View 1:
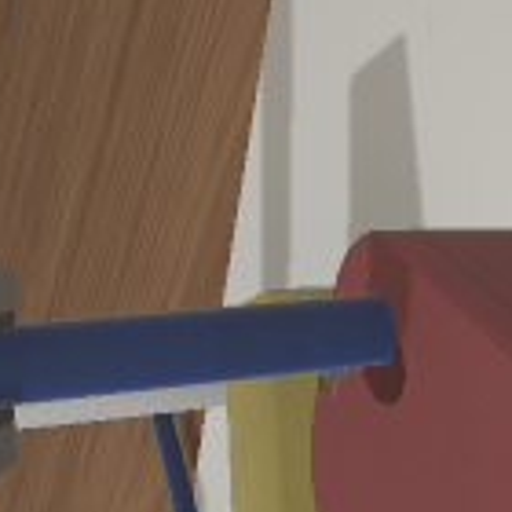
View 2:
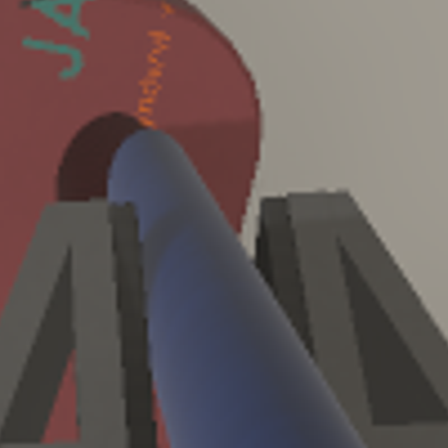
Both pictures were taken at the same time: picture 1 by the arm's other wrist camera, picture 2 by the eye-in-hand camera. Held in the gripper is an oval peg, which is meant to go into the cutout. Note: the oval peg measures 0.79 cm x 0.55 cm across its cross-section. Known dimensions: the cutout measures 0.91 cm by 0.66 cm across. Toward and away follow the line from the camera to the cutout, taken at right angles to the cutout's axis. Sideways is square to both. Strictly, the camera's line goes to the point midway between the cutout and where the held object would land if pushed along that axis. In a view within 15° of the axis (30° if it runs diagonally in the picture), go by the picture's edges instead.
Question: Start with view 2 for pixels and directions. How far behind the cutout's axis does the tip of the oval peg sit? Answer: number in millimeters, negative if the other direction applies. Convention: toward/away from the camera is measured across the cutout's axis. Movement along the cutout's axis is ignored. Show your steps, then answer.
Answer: View 2: tip at (151, 190), cutout at (108, 181)
View 1: tip at (379, 328), cutout at (381, 359)
Let g be the gap along the axis, d the offset away from view 2's camera, and s the offset to the right in view 2
s ≈ 2.2 mm
In view 2 it looks 1.6 mm out along the axis: 0.29 g + 0.96 d - 0.04 s = 1.6
In view 1 it looks 0.1 mm out along the axis: 0.91 g - 0.41 d + 0.07 s = 0.1
Solving: g = 0.6 mm, d = 1.6 mm
So: 1.6
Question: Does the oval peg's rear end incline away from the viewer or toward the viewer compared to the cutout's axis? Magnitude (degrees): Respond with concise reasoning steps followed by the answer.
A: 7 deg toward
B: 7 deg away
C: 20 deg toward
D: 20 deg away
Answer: If it were straight, the oval peg would be seen about 18° from end-on
It's seen about 11° from end-on
Its rear end leans 18 - 11 = 7° toward the viewer, so its tip points away from the viewer
So: A
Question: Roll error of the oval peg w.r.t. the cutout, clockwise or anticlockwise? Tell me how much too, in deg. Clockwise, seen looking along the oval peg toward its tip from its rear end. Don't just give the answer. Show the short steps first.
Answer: Across its tip, its midline runs from (108, 192) to (193, 189)
Matched to the cutout, that would run from (109, 182) to (192, 199)
So it's rolled about 14° anticlockwise
So: 14 deg anticlockwise
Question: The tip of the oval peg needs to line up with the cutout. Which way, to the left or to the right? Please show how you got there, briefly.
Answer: Tip at (151, 190), cutout at (108, 181)
Gap along the axis ≈ 0.6 mm
Pushed straight in, it lands at (150, 188)
Its miss has a component of 35.0 px to the right
Scale that way ≈ 15.77 px/mm
Offset = 35.0 / 15.77 = 2.2 mm
So: Left
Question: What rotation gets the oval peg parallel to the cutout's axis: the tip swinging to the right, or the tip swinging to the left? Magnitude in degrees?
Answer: 1 deg left
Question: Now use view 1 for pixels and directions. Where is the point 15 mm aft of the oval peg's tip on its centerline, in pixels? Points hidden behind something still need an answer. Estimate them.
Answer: (186, 347)
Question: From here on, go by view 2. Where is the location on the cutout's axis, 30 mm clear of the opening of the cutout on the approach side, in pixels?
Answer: (181, 354)
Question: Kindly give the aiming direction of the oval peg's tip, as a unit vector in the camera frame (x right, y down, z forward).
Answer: [-0.01, -0.22, 0.97]
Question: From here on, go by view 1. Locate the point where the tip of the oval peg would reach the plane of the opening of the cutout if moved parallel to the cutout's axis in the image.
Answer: (386, 328)
